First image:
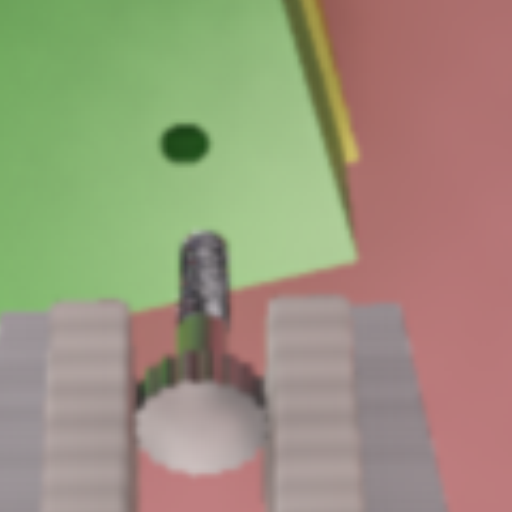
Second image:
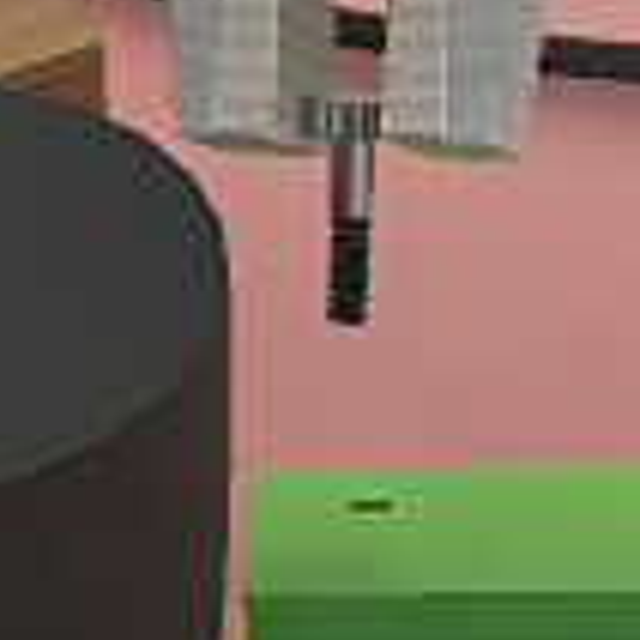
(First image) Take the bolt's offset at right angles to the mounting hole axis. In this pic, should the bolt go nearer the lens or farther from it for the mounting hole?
Farther
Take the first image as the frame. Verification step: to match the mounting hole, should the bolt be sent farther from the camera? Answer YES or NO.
YES
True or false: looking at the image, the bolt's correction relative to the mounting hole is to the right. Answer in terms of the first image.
False
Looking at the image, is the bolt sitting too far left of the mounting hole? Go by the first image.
No
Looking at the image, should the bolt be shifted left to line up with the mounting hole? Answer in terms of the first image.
Yes
